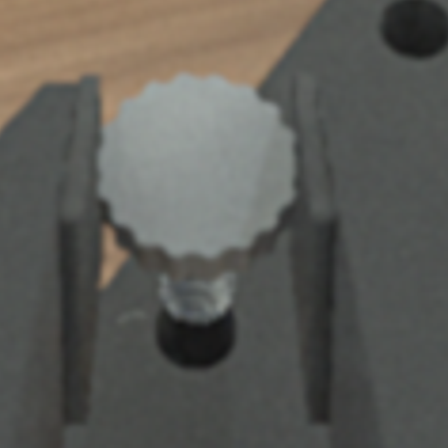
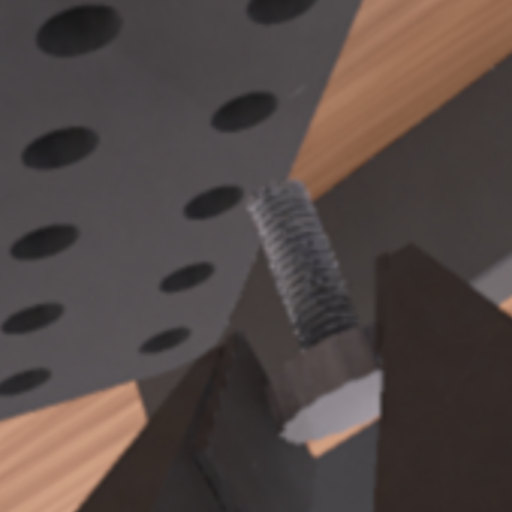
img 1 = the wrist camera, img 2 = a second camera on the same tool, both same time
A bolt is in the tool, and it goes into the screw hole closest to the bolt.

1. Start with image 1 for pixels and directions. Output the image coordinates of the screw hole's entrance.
(195, 330)
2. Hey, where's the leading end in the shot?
(196, 288)
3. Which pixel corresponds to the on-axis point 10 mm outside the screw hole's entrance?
(195, 281)
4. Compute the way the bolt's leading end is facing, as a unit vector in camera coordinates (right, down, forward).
[0.00, 0.56, 0.83]
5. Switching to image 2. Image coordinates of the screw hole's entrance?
(245, 112)
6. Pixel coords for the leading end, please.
(275, 194)
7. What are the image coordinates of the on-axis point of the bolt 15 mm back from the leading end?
(330, 334)
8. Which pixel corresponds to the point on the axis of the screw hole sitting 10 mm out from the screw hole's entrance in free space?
(278, 195)
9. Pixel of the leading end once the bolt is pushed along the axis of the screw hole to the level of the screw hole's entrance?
(242, 110)
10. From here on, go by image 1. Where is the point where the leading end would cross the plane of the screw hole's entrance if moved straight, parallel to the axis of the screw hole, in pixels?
(196, 336)
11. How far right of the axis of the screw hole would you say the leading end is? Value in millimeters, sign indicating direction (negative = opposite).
0.1
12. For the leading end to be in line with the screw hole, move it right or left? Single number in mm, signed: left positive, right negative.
0.1
